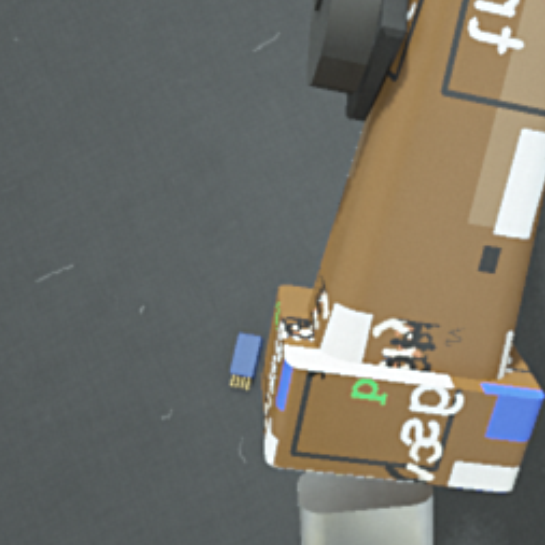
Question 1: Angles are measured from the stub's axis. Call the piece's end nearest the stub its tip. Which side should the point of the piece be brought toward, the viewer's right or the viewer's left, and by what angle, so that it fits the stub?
The viewer's right, 13.9°
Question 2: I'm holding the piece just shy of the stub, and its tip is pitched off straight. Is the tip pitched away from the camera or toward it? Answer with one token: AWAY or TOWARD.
TOWARD
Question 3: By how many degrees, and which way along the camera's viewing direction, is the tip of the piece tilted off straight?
1.7° toward the camera
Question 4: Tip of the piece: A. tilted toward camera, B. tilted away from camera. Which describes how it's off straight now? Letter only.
A
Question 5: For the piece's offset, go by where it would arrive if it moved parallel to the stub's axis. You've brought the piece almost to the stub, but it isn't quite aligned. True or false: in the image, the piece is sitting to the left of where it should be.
False
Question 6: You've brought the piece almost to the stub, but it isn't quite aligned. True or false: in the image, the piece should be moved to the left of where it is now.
True
